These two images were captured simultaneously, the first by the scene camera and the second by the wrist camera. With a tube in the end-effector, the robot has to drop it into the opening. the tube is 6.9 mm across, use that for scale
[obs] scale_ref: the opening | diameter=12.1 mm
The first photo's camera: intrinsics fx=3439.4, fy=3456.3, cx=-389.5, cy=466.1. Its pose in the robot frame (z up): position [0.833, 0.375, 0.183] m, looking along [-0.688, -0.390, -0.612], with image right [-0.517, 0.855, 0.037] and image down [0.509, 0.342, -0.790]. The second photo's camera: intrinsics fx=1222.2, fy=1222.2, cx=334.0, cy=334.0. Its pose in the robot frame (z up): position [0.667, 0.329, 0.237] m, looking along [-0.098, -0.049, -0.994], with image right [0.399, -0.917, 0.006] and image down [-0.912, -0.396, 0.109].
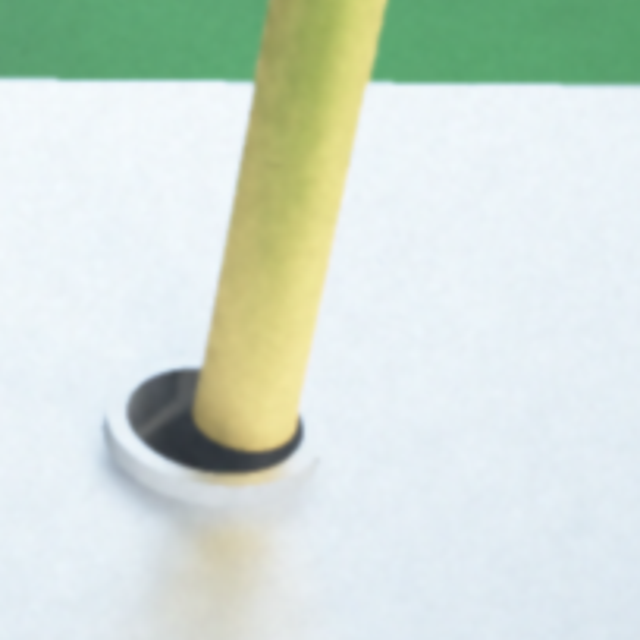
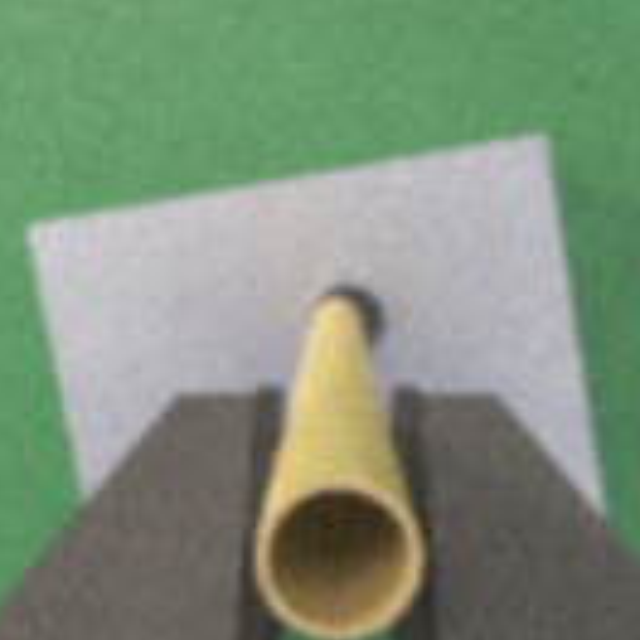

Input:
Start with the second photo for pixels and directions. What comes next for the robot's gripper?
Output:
Shift the tube 1.9 mm right. Then guide it straight in.
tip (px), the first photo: x=244, y=418
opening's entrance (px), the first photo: x=214, y=419
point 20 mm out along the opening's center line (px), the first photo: x=259, y=169
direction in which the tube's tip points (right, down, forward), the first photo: [-0.04, 0.77, 0.63]
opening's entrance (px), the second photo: x=347, y=322
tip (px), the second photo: x=335, y=320
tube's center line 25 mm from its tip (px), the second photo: x=335, y=333
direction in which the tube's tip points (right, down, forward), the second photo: [0.00, -0.08, 1.00]
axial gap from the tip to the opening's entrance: 0.6 mm
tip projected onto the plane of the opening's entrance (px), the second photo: x=335, y=320
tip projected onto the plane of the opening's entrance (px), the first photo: x=242, y=425
